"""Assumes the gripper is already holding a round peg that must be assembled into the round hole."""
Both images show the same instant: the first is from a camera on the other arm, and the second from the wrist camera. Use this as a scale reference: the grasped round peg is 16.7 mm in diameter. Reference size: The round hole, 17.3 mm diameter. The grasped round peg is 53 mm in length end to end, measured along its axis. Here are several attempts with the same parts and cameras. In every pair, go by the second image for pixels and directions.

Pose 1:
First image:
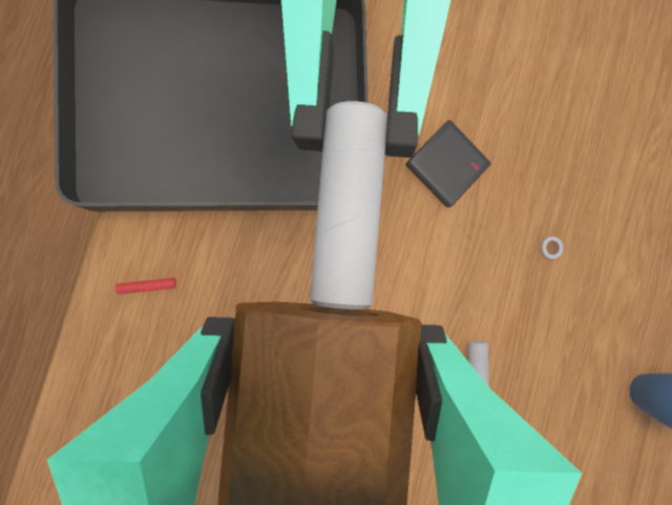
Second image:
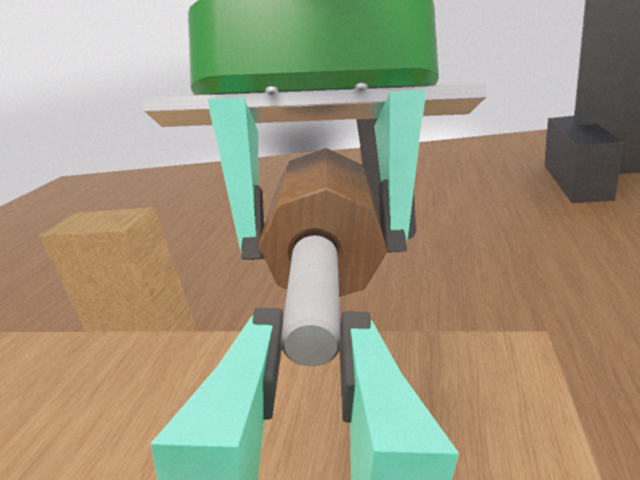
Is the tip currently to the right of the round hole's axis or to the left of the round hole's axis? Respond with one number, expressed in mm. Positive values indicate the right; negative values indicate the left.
0.0
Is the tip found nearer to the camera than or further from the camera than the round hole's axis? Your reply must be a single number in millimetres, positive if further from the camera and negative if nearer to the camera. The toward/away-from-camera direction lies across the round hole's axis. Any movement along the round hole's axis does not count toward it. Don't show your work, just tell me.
0.0
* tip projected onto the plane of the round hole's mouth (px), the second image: (315, 253)

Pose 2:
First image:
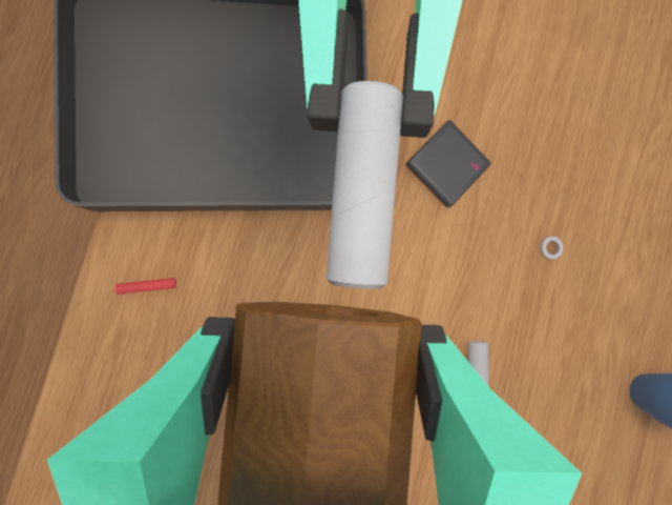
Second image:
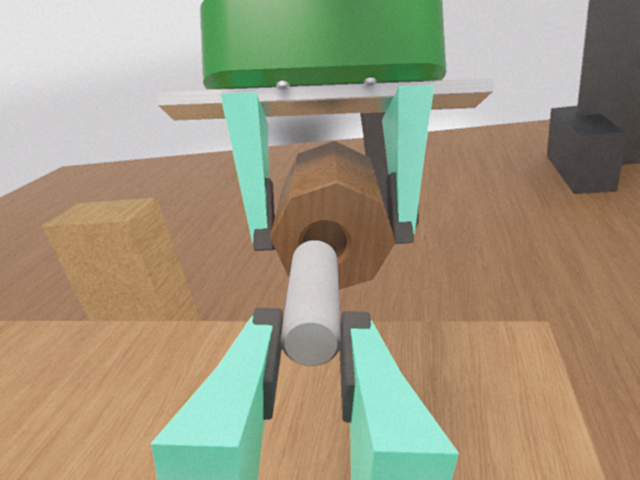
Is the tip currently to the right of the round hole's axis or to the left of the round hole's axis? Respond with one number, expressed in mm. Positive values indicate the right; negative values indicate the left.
-3.7
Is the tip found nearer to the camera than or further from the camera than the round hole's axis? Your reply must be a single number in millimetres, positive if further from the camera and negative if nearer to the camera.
+3.0
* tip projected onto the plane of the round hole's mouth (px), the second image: (315, 250)
